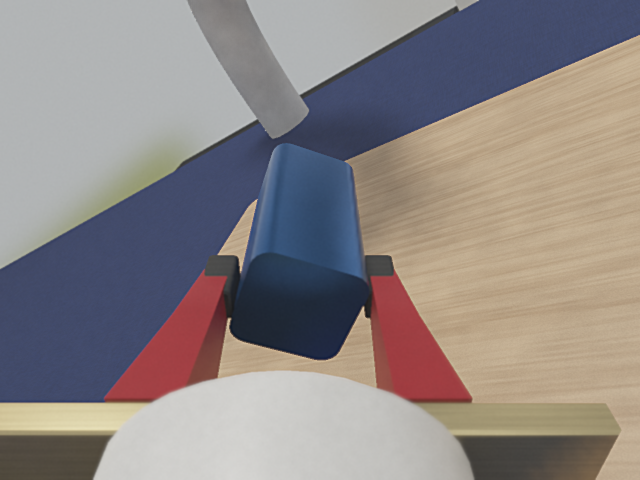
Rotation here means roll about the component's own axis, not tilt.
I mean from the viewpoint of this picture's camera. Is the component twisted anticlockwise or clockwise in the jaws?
clockwise
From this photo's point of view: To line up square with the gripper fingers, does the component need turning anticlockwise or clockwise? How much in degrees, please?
anticlockwise, 20 degrees
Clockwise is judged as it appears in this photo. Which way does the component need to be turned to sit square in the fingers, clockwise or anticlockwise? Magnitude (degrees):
anticlockwise, 20 degrees
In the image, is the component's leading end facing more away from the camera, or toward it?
away
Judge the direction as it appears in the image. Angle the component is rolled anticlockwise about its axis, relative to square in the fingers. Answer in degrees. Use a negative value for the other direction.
-20
